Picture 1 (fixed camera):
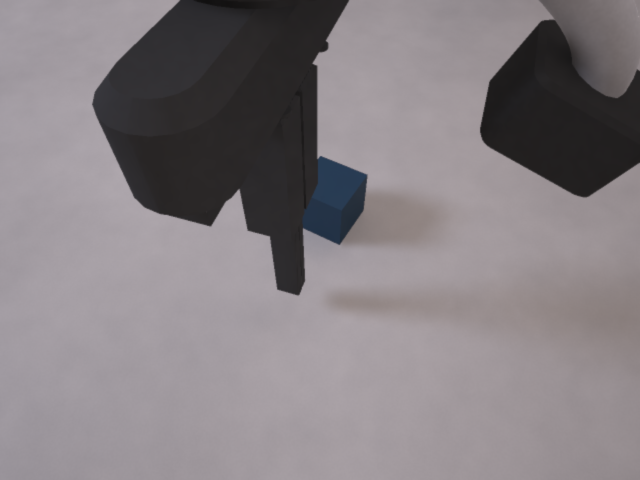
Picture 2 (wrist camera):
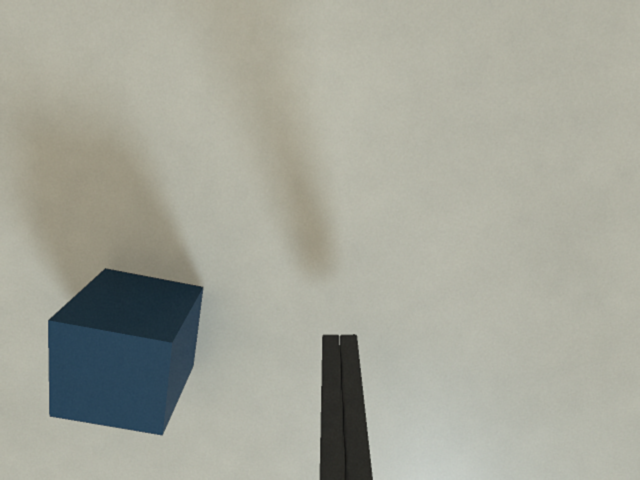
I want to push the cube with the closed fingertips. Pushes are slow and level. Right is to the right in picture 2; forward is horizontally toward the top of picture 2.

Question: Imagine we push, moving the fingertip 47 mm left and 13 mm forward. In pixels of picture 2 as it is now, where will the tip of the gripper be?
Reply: (171, 309)

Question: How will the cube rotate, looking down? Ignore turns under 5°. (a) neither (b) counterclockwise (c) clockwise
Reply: b

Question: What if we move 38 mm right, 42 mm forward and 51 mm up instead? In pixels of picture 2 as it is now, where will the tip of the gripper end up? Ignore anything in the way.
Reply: (609, 318)
